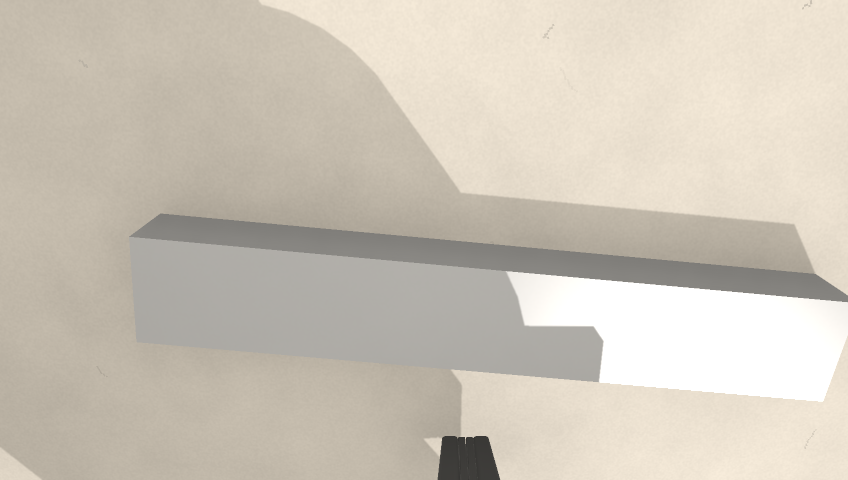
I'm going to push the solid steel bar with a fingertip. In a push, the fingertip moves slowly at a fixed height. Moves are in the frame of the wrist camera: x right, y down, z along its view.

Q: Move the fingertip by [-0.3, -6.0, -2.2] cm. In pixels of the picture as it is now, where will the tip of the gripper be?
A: [459, 240]

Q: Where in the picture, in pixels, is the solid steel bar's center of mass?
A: [488, 306]

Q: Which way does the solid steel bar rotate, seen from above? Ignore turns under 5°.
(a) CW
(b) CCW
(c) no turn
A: a

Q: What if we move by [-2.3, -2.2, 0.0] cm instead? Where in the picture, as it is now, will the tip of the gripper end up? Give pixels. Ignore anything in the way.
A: [379, 381]

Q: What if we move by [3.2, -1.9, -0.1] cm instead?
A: [583, 396]
